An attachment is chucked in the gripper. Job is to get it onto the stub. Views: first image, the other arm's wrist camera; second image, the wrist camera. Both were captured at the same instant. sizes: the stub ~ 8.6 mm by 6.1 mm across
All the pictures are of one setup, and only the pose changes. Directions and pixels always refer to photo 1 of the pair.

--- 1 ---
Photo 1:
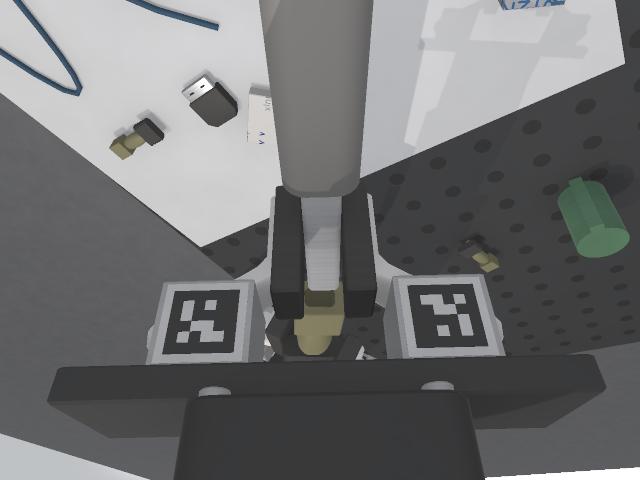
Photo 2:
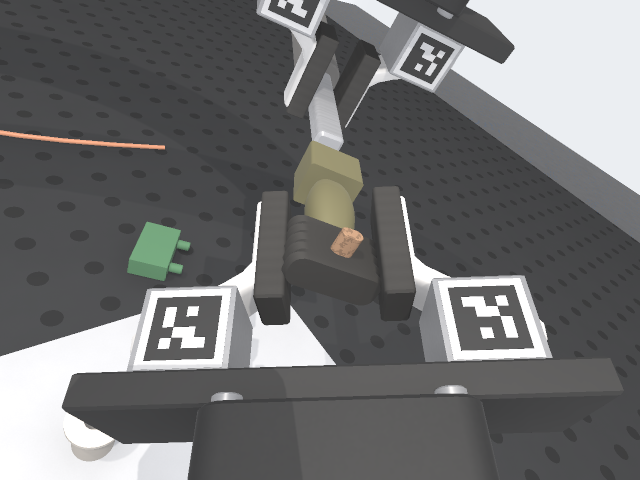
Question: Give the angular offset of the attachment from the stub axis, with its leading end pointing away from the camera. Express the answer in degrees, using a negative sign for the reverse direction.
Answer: 4
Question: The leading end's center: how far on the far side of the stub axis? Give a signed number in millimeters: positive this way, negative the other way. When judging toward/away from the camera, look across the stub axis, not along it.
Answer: 1.0
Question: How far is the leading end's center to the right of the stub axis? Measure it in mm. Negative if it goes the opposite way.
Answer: -1.2
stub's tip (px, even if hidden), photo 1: x=323, y=282
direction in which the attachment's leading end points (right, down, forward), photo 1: [0.08, -0.65, -0.75]

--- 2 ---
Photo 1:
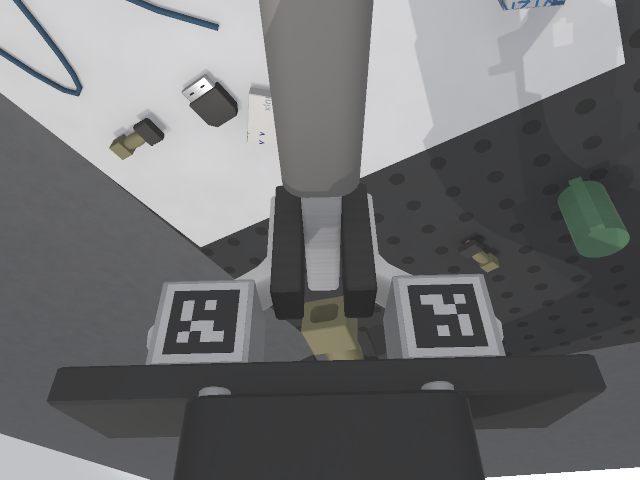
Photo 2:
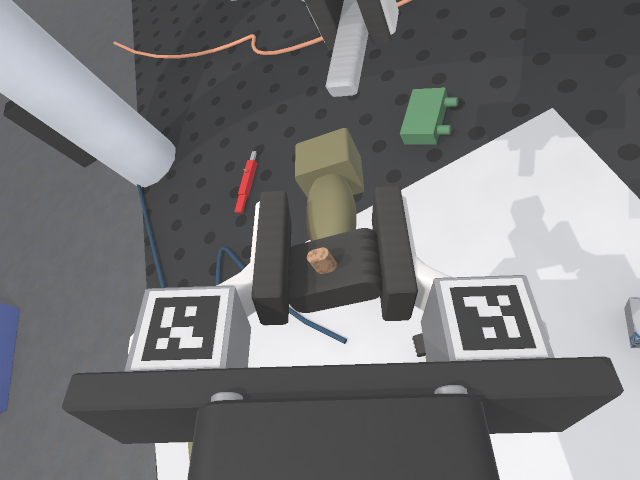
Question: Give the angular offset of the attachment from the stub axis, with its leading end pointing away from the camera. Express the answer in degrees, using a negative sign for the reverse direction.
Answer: 15
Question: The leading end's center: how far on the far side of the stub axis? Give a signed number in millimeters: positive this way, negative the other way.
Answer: 0.0
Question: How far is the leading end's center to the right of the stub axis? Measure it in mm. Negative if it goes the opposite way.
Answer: 0.0
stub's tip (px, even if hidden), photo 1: x=323, y=282
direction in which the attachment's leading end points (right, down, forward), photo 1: [-0.32, -0.73, -0.60]

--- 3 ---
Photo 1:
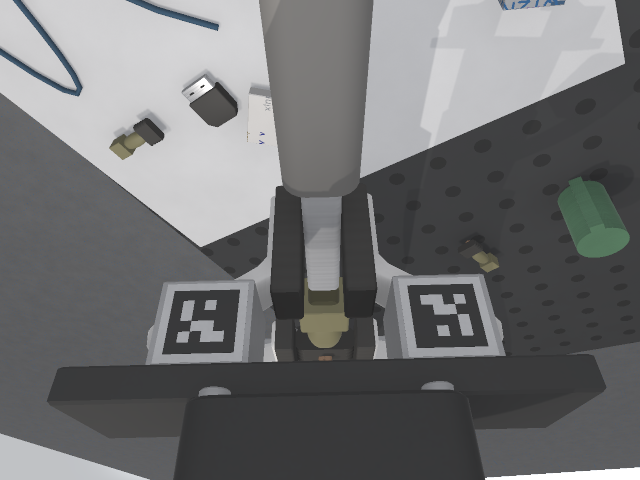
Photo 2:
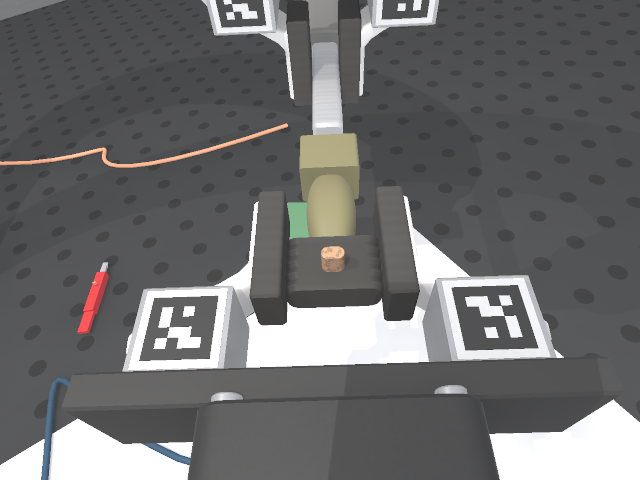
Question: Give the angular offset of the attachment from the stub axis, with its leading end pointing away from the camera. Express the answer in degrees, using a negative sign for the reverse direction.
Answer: 0
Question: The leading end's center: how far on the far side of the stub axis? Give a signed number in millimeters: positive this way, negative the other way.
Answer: 0.0
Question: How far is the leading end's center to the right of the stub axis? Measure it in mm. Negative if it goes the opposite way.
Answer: 0.0
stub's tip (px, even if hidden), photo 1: x=323, y=282
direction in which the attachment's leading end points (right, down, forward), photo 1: [-0.02, -0.59, -0.80]

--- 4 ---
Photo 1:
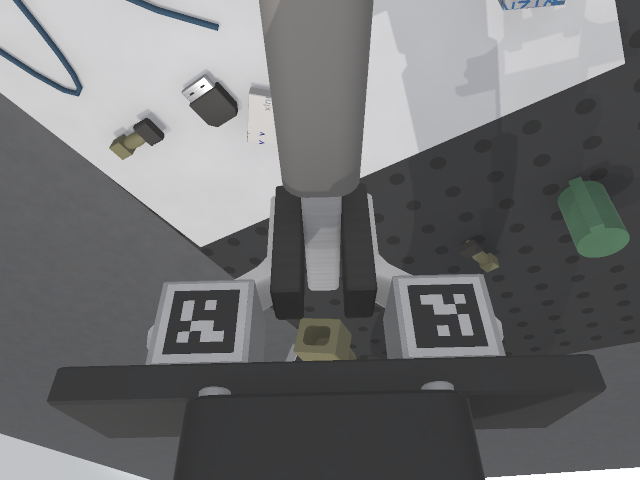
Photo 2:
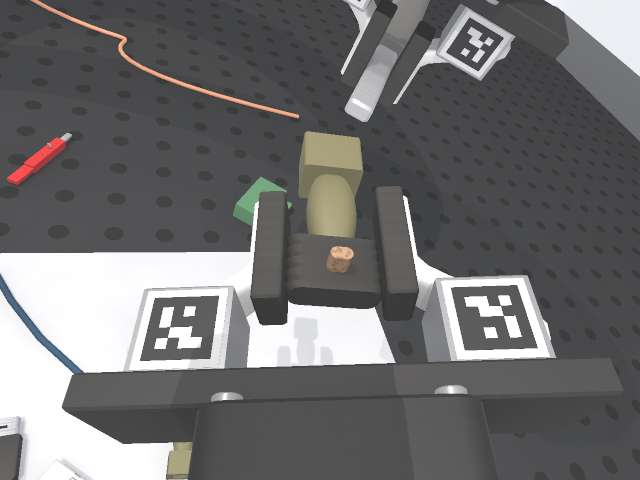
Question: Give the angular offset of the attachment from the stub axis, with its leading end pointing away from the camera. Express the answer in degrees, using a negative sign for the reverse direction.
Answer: 2
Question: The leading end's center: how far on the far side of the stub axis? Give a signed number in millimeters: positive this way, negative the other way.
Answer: -3.4
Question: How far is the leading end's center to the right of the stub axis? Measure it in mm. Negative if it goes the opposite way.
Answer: -2.7
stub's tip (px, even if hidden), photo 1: x=323, y=282
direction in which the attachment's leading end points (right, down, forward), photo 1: [-0.35, -0.57, -0.75]
